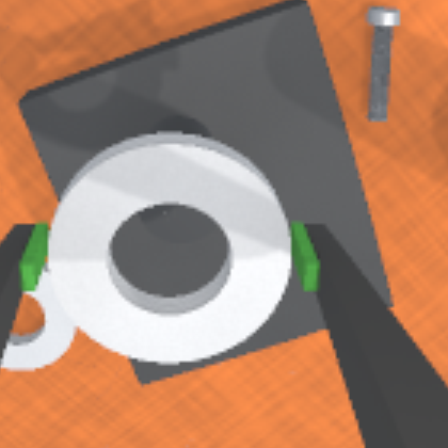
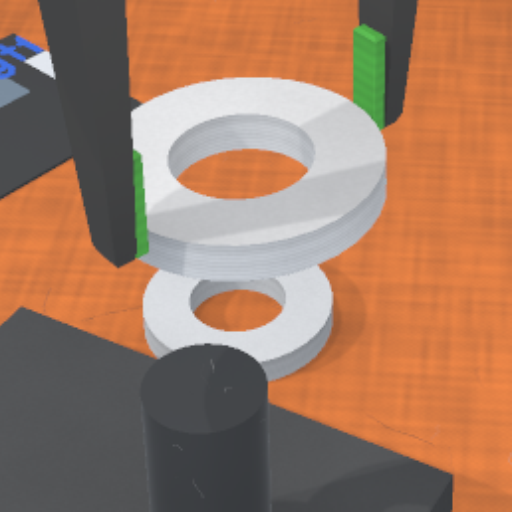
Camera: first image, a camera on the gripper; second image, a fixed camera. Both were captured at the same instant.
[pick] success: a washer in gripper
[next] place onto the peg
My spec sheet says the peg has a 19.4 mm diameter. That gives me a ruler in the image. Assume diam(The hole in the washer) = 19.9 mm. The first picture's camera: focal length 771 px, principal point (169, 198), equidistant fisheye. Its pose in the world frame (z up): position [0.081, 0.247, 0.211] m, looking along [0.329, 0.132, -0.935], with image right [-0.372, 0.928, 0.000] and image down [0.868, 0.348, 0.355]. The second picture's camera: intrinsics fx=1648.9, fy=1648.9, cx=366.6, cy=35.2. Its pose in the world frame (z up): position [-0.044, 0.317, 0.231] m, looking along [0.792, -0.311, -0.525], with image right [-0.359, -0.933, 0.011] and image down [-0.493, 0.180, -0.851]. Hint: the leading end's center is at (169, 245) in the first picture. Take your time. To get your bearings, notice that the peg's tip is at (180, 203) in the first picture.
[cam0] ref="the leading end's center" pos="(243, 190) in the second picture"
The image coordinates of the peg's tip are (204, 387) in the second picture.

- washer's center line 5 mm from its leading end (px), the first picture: (169, 258)
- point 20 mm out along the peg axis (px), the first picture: (182, 240)
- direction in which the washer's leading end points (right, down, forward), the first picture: [-0.01, -0.38, 0.93]
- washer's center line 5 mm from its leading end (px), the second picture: (241, 161)
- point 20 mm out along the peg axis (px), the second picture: (198, 285)
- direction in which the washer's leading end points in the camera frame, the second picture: [0.01, 0.86, 0.52]
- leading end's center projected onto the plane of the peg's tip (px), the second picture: (251, 408)
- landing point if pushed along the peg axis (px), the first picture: (169, 167)

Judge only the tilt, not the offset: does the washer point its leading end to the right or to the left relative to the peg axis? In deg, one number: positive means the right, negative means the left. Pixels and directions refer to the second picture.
1

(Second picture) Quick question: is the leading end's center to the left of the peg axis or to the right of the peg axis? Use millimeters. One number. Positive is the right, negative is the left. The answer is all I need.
7.0

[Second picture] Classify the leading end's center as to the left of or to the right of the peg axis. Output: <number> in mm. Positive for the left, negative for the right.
-7.0

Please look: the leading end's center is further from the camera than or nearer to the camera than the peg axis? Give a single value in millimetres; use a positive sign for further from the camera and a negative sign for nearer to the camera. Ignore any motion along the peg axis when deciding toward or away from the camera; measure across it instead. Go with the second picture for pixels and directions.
-5.1

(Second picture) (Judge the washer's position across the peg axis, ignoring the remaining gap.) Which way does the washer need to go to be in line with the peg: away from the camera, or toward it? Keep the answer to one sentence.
It needs to go away from the camera.

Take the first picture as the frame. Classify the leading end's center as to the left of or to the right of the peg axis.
left
